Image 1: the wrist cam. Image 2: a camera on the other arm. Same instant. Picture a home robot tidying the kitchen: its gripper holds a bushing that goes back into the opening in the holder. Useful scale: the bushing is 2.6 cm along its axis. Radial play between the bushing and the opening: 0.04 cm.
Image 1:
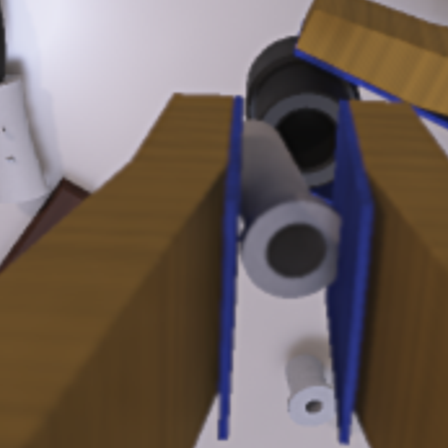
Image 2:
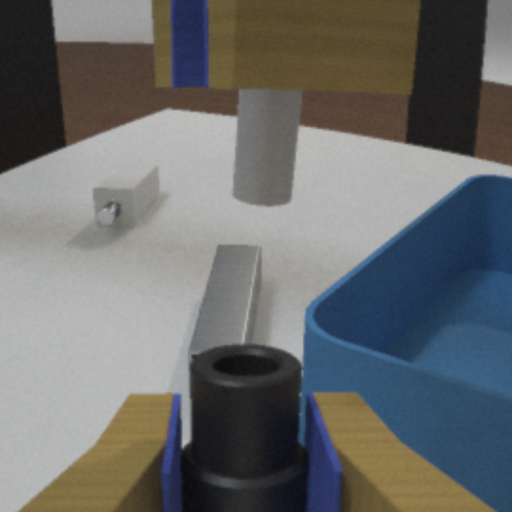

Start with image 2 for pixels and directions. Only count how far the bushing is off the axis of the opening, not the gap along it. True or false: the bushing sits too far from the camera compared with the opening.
True

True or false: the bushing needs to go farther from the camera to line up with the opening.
False

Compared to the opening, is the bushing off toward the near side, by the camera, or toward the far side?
Toward the far side, 9.1 mm.

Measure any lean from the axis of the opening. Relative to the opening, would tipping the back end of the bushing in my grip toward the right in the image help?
No

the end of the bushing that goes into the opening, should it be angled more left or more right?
right

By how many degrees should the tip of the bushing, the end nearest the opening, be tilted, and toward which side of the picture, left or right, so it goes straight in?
4° to the right

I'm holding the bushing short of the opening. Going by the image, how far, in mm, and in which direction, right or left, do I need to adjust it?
1.8 mm, left

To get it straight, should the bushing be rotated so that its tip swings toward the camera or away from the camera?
Toward the camera

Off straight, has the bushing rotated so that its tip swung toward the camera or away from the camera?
Away from the camera
